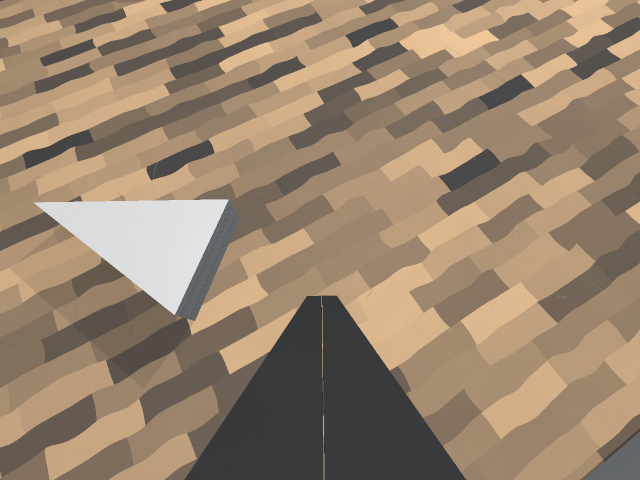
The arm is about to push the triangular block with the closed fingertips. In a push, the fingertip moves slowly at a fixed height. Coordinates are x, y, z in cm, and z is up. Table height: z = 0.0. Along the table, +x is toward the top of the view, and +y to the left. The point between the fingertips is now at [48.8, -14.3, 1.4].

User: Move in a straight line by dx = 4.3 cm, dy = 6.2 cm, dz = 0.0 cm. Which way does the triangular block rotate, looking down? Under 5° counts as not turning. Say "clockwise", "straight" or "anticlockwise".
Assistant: anticlockwise
